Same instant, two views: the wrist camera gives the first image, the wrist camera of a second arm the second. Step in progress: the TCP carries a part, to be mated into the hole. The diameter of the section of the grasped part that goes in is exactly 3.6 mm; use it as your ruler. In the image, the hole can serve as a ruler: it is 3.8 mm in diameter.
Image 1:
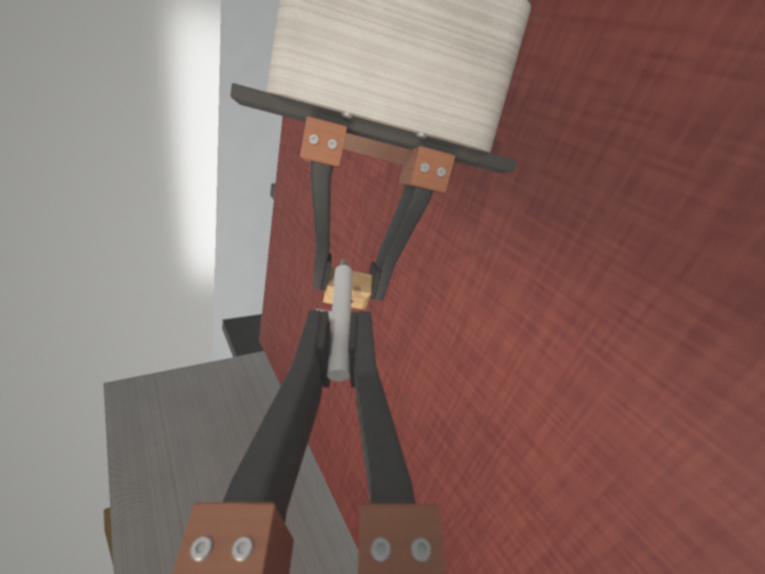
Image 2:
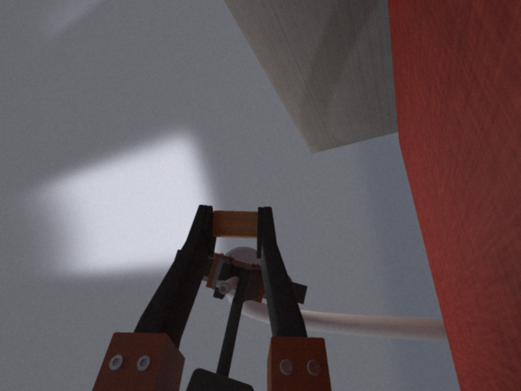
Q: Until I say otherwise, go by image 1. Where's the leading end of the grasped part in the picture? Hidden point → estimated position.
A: [344, 261]
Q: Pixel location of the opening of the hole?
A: [349, 301]
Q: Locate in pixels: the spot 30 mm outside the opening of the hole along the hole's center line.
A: [345, 351]
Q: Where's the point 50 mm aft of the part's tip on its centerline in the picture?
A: [339, 364]
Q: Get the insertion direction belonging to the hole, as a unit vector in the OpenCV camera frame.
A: [0.00, -0.71, 0.70]
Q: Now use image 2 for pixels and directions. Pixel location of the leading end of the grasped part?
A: [223, 289]
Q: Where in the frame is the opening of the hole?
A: [240, 227]
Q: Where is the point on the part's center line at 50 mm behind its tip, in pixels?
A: [234, 281]
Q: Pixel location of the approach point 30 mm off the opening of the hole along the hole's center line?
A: [243, 232]
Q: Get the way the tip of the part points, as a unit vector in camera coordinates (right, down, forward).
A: [-0.03, -0.24, -0.97]
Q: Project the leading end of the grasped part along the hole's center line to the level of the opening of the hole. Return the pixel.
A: [220, 291]
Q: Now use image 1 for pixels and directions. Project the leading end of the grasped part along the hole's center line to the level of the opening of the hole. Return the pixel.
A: [345, 247]
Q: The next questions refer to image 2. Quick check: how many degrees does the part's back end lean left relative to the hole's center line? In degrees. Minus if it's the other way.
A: -2.0
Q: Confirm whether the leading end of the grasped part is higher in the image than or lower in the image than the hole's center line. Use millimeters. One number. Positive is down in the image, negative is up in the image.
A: +33.3
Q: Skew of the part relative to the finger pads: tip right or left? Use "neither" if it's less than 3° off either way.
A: neither
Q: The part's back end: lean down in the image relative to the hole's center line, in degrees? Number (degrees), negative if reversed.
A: +0.6
